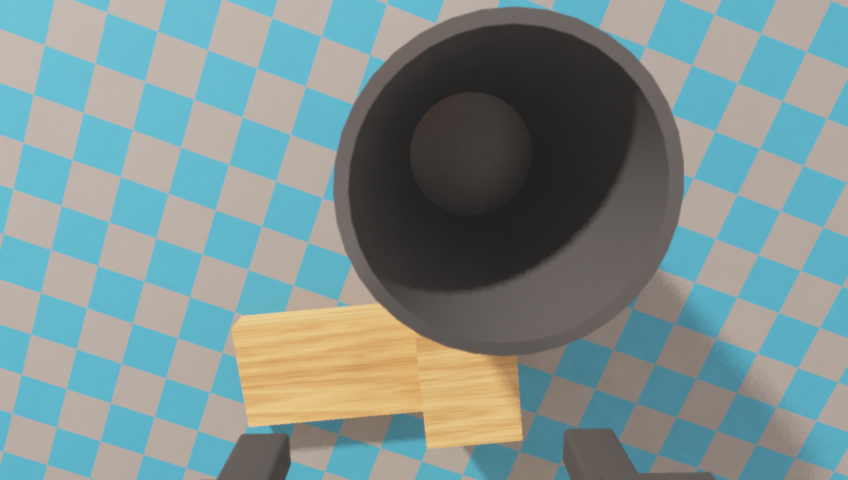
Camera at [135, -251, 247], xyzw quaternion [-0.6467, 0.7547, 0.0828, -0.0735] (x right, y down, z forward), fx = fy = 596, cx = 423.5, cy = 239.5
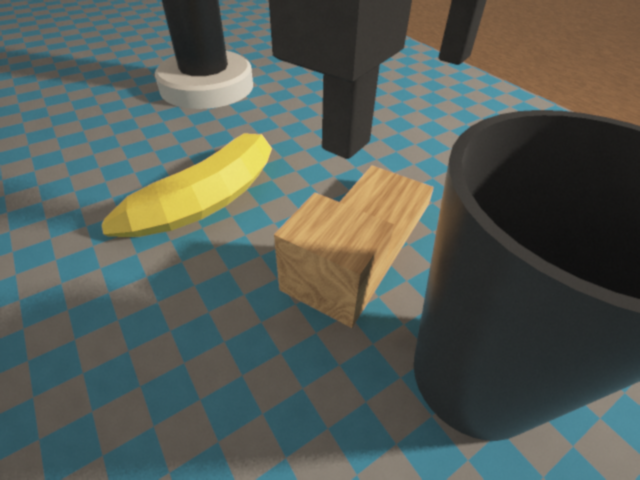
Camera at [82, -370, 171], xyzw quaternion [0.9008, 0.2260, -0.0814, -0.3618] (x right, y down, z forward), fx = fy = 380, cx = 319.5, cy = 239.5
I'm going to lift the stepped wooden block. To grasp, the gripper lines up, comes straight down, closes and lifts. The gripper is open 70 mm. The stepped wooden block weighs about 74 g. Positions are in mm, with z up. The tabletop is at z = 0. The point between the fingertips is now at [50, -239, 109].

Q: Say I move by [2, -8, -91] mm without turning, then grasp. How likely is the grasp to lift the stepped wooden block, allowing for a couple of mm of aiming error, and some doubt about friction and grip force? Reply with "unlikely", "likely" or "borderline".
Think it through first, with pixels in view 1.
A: Open fingertips: [357, 316] and [530, 313]
Their height above the table: 18 mm
Way in: clear.
The fingers overlap it by 26 mm from their tips.
Width at the pads: 36 mm
Once gripped, the pads press on it head-on.
Weight: about 74 g
Center of mass: [408, 364], 33 mm horizontally from the middle of where it's gripped
The pads can hold that.
Answer: likely

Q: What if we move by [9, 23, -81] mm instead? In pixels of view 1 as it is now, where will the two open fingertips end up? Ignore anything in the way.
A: [272, 319] and [453, 316]

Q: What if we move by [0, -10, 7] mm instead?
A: [324, 458] and [609, 454]

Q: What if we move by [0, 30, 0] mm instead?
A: [178, 464] and [448, 460]
